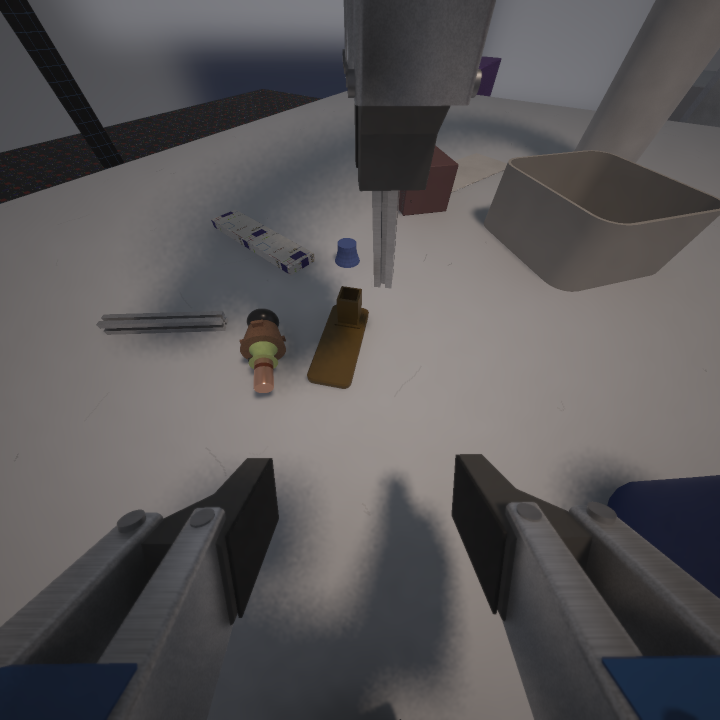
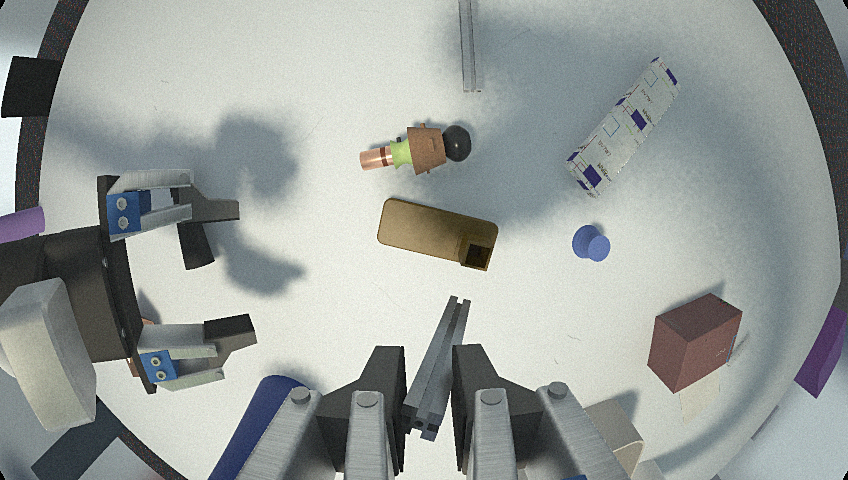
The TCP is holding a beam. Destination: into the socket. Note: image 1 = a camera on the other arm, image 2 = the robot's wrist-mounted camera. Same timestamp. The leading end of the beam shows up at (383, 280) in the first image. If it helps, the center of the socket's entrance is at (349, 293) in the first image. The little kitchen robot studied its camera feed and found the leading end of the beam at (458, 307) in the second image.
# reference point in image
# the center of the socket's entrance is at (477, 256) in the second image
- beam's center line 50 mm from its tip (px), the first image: (386, 195)
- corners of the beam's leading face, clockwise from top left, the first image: (376, 273), (393, 274), (391, 288), (374, 286)
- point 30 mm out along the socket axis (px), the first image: (348, 252)
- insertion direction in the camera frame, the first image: [-0.02, 0.58, 0.81]
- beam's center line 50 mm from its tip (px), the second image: (440, 361)
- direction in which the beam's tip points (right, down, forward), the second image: [0.22, -0.14, 0.97]
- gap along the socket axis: 18 mm
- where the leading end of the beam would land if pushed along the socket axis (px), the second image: (455, 292)
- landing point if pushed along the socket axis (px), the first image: (381, 304)

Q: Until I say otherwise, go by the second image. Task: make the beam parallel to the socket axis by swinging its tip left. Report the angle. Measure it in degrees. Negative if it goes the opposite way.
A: 9

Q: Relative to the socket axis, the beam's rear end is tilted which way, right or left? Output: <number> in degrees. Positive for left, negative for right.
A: 9

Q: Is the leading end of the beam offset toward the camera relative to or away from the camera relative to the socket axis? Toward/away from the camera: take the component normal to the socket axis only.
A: away

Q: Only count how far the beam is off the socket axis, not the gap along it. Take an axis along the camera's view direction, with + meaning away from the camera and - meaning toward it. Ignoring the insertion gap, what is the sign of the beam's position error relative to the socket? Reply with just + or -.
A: +

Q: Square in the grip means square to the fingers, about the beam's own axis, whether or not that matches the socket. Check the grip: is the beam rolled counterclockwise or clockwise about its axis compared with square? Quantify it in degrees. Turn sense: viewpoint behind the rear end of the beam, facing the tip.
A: clockwise, 14°

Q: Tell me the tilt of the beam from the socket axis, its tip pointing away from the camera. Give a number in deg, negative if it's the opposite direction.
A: 8

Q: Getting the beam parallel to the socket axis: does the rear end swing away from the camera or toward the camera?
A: away

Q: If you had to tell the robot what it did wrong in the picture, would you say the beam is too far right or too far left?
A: I'd say it's too far left.

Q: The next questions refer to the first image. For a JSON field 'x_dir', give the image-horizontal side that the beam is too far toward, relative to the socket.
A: right

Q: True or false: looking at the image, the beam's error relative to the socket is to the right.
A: True

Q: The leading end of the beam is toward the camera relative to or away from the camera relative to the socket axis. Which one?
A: toward

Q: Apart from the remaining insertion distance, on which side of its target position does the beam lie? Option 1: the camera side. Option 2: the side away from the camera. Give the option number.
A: 1
